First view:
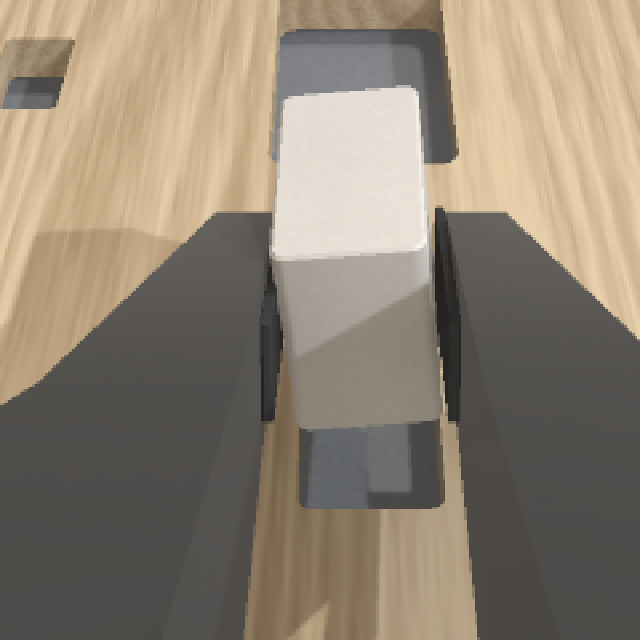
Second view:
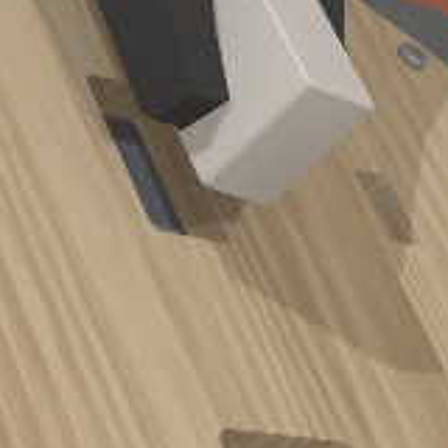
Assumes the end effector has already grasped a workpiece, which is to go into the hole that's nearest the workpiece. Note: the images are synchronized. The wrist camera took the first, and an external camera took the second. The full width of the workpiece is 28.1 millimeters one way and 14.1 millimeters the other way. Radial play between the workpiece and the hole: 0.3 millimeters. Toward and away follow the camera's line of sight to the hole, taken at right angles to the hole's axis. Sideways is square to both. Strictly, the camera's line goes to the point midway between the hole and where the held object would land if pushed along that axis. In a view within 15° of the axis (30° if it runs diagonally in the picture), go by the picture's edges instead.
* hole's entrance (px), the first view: [369, 409]
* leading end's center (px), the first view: [369, 333]
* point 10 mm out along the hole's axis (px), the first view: [369, 336]
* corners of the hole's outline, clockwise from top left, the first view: [302, 323], [432, 322], [446, 508], [296, 510]
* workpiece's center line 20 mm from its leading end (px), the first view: [349, 173]
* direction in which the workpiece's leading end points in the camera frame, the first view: [0.10, 0.83, 0.55]
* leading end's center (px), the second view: [199, 121]
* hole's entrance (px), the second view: [157, 157]
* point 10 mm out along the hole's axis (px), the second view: [199, 110]
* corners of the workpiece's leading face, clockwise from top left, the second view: [130, 33], [198, 60], [271, 210], [201, 186]
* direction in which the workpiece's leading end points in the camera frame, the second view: [-0.65, 0.65, 0.40]
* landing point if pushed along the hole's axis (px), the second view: [160, 164]
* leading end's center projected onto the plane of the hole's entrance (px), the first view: [369, 400]
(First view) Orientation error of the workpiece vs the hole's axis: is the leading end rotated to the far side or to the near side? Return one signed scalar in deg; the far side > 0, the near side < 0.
0
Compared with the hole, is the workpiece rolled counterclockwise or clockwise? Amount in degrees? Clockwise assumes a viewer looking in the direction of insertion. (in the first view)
clockwise, 1°
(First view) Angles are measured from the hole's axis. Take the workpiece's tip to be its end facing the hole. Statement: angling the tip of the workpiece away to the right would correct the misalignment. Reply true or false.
false
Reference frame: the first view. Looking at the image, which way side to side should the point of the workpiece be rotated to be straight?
Left
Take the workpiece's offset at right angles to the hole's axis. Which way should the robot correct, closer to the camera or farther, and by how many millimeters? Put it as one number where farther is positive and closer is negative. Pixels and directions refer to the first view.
-1.3 mm
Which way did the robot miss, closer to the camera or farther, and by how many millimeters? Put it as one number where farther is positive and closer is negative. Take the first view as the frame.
+1.3 mm
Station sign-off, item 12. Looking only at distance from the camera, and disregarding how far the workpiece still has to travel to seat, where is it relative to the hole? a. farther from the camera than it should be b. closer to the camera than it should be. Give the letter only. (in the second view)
b
